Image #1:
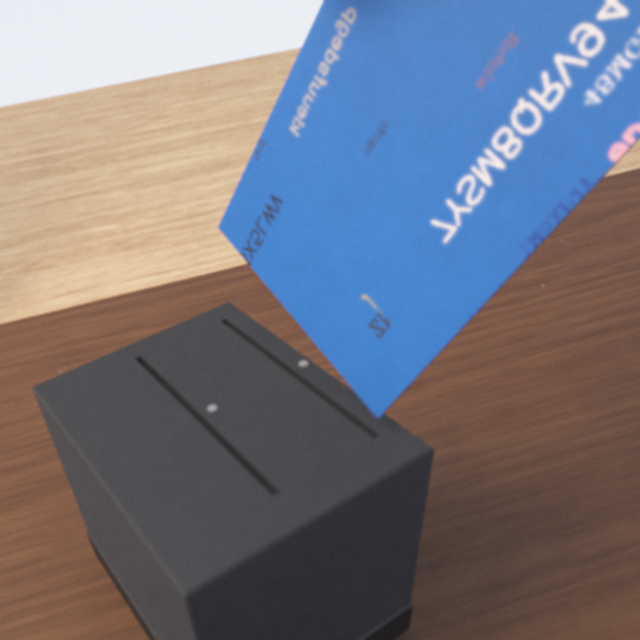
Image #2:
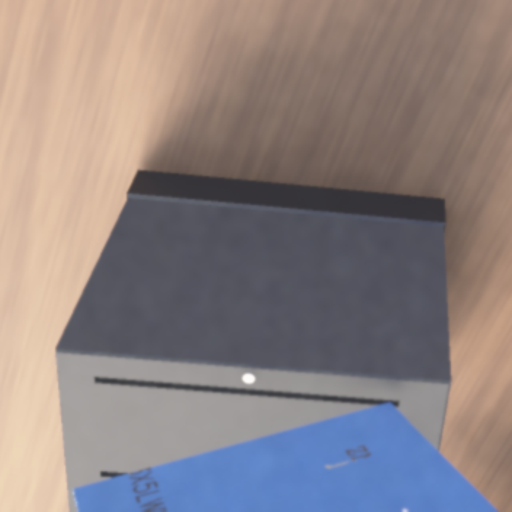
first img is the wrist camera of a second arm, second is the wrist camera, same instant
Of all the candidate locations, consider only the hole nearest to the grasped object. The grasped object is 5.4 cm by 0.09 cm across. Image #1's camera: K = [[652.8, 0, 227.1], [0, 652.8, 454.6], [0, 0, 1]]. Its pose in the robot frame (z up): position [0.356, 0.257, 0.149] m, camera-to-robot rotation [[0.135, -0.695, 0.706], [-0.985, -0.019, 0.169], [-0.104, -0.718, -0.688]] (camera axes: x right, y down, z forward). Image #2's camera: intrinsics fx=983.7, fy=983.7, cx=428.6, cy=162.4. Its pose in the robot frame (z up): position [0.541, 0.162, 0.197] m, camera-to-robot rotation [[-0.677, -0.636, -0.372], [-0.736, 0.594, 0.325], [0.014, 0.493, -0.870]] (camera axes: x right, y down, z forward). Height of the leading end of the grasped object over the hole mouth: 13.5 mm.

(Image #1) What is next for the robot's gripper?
Swing the grasped object's rear end 29.2° to the left and 7.9° away from the viewer, pivoting on its tip. Roll it 6.4° clockwise, as seen from its rear end. Shift the grasped object 1.2 mm to the left. Then guide it straight in.
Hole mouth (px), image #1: (290, 371)
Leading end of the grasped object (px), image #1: (293, 317)
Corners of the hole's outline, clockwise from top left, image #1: (222, 322), (227, 320), (376, 432), (370, 436)
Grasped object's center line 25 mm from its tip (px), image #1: (360, 215)
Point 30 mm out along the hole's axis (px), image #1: (284, 240)
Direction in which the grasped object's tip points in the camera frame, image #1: [-0.39, 0.56, 0.73]
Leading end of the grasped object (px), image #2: (241, 444)
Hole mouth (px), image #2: (248, 392)
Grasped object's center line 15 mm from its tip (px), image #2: (267, 486)
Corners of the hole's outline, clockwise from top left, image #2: (98, 377), (395, 400), (394, 406), (99, 383)
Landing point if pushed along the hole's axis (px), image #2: (253, 388)
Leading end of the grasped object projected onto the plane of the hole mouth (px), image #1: (296, 371)
